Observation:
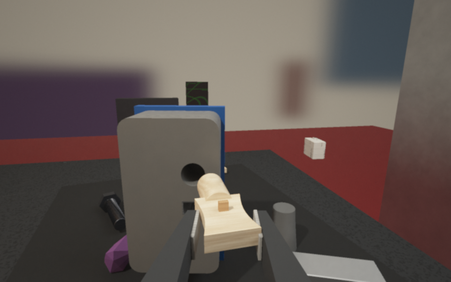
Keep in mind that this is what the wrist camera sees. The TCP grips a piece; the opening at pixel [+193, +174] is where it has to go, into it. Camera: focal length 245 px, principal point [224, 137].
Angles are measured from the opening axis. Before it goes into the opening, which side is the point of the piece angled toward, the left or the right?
It's angled toward the left.
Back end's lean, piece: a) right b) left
a
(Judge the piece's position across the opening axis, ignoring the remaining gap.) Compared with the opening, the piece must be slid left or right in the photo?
Left
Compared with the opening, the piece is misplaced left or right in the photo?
Right
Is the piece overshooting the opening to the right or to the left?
right
